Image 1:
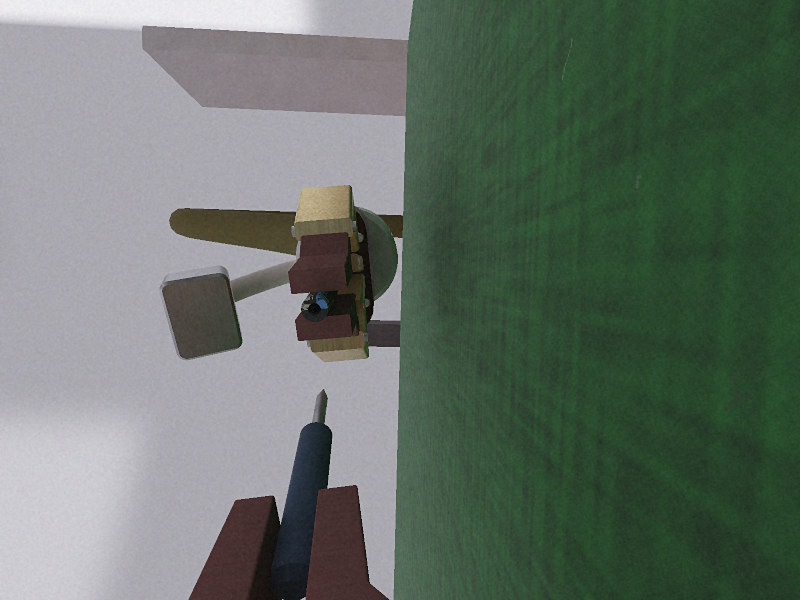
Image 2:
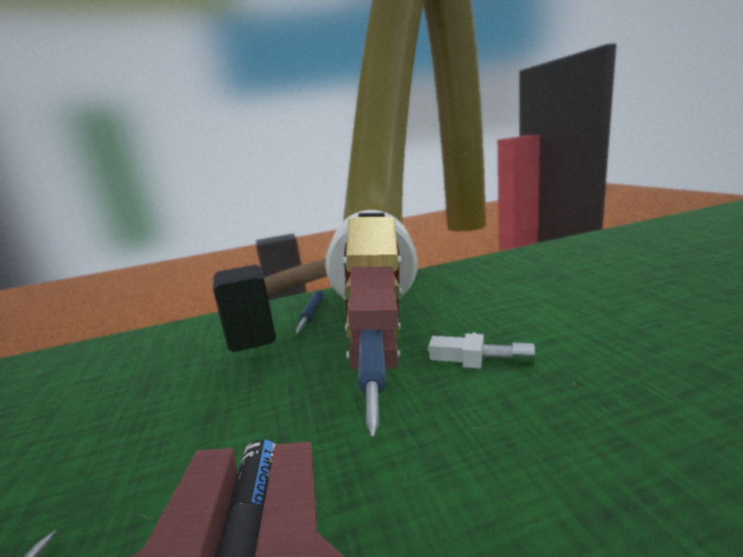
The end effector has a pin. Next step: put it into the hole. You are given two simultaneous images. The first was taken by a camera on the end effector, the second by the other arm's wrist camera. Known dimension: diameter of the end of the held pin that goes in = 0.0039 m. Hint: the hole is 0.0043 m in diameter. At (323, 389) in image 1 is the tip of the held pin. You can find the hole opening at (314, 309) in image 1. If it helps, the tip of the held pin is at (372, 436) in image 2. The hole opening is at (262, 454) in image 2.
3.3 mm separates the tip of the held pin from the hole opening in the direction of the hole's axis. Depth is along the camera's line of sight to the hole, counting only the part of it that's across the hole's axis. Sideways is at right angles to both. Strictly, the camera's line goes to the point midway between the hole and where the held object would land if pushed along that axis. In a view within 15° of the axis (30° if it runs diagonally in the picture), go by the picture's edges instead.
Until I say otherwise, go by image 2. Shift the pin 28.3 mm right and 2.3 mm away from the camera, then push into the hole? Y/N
No. That move goes the wrong way. Tilt the pin's tail end 5 deg left and 2 deg towards the camera, pivoting on its tip. Shift the pin 28.3 mm left and 2.3 mm away from the camera. Then slide it straight in.

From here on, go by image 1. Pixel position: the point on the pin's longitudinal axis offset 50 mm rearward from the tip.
(306, 496)

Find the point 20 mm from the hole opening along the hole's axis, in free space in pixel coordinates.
(304, 326)

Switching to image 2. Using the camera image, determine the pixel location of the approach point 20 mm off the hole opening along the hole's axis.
(273, 404)

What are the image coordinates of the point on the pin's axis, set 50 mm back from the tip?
(371, 350)

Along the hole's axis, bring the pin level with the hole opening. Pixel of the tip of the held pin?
(373, 445)

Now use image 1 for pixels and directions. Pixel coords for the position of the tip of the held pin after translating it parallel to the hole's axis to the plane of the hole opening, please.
(324, 385)
